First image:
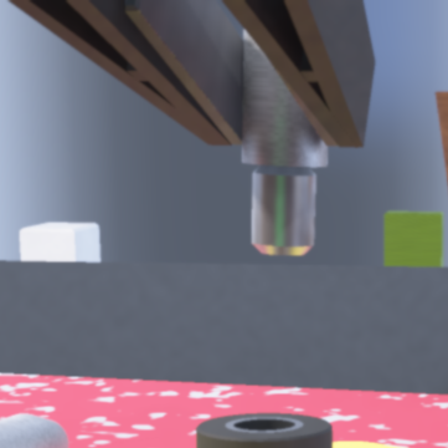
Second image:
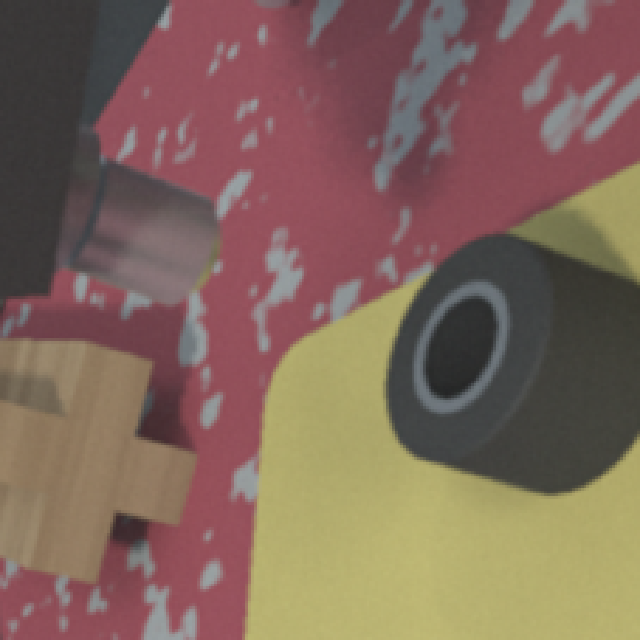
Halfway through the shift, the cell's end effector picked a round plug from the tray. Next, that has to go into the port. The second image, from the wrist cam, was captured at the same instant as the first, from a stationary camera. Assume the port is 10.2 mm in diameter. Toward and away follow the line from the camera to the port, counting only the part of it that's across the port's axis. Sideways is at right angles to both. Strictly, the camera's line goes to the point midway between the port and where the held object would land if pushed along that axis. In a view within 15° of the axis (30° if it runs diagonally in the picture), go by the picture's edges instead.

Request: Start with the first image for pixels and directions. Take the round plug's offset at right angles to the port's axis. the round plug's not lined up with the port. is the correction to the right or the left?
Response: to the left
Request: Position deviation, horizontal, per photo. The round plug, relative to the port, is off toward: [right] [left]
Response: Right
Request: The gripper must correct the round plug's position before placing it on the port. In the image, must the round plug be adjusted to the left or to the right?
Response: To the left
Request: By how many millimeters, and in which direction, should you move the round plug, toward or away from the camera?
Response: 0.7 mm toward the camera
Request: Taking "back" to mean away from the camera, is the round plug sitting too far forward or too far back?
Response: too far back
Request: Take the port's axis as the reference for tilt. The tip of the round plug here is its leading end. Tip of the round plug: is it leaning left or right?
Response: Left.
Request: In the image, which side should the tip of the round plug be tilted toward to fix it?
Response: Right
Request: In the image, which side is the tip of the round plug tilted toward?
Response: Left
